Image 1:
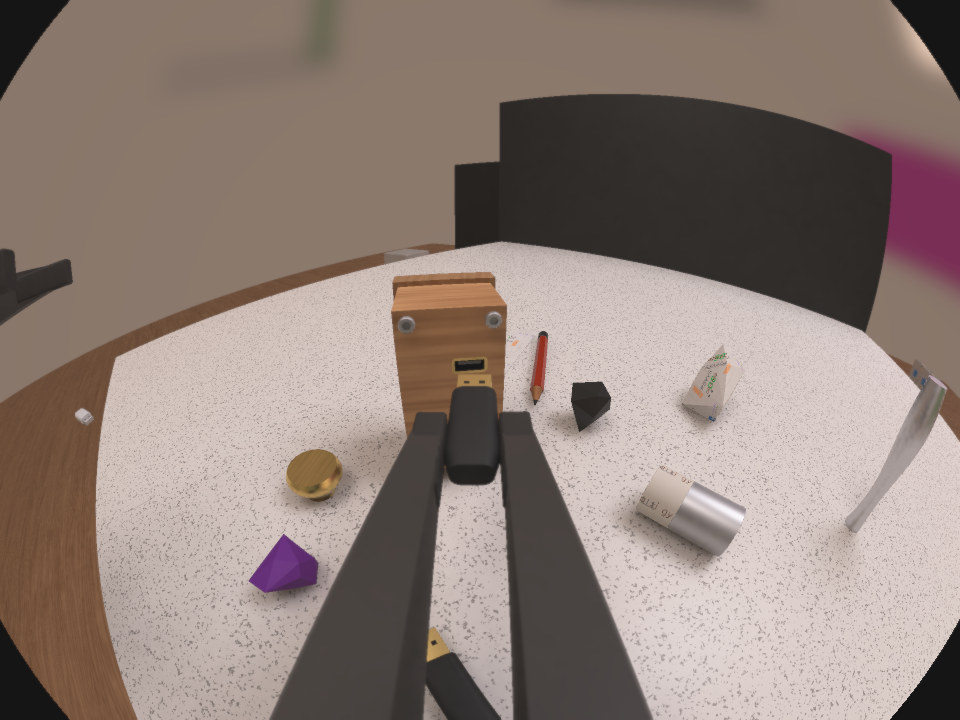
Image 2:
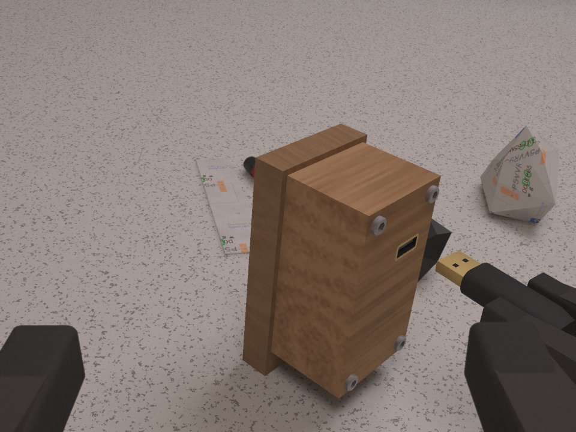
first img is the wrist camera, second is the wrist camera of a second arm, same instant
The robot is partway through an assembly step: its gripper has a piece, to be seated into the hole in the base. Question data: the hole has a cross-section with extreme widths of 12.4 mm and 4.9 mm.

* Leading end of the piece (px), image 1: [474, 379]
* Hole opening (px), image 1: [469, 365]
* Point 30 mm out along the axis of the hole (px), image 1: [481, 407]
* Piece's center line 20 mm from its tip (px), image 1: [473, 411]
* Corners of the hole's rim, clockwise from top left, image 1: [454, 361], [484, 359], [484, 369], [454, 371]
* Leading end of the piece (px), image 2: [446, 260]
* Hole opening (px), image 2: [406, 247]
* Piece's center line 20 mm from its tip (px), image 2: [492, 288]
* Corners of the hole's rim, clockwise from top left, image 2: [398, 247], [417, 235], [414, 246], [396, 258]
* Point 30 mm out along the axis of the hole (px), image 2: [478, 283]
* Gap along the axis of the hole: 16.6 mm
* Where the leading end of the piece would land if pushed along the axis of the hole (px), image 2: [407, 240]
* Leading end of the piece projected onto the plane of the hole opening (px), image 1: [469, 358]
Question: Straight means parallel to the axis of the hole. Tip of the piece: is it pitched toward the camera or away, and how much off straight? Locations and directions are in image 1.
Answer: Away, 2°
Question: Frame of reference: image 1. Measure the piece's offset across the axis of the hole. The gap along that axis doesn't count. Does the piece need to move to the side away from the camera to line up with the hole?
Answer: Yes
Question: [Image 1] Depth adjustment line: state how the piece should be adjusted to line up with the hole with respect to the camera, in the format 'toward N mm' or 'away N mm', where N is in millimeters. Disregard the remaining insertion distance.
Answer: away 3.0 mm
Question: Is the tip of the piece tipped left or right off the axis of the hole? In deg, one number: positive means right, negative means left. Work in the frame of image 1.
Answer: 9
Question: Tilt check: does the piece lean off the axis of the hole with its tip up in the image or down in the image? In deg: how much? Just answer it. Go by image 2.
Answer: 5 degrees up
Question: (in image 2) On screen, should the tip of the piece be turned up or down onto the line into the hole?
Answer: down
